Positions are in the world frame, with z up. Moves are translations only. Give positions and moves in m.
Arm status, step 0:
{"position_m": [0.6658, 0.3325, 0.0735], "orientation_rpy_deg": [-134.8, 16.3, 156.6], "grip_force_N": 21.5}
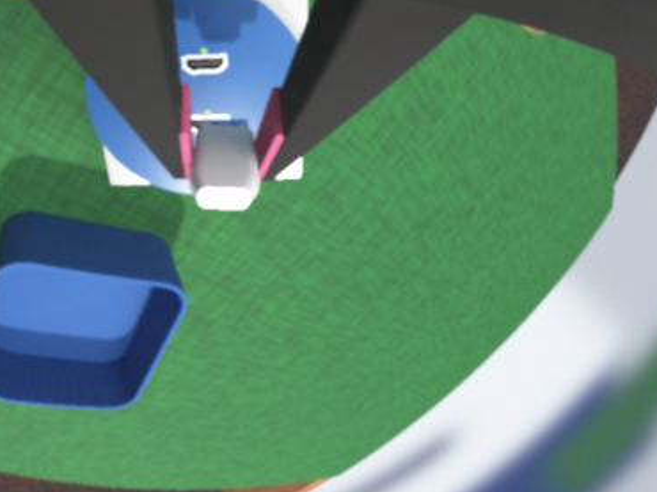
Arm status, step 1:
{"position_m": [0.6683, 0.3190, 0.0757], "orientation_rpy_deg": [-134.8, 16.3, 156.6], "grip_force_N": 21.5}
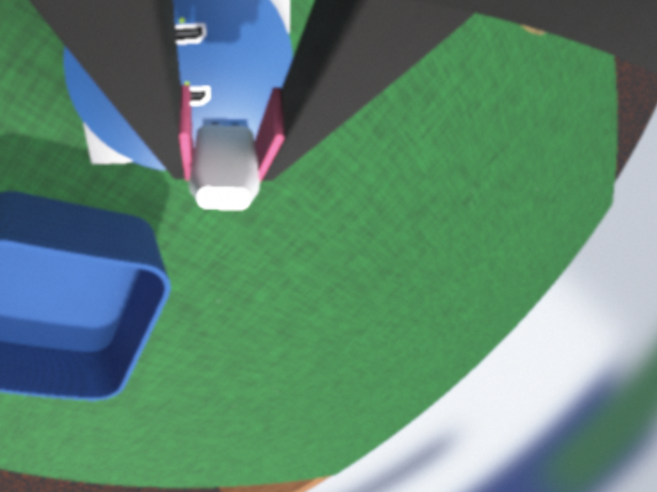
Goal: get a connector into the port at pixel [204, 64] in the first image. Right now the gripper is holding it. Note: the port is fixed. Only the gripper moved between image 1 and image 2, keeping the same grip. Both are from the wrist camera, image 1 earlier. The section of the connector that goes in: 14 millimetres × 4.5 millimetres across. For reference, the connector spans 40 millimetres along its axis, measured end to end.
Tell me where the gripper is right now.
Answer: [0.6683, 0.3190, 0.0757]

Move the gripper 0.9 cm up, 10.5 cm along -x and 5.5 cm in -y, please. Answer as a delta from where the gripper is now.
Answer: [-0.1050, -0.0550, 0.0090]

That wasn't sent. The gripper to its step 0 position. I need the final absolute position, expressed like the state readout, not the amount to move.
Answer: [0.6658, 0.3325, 0.0735]
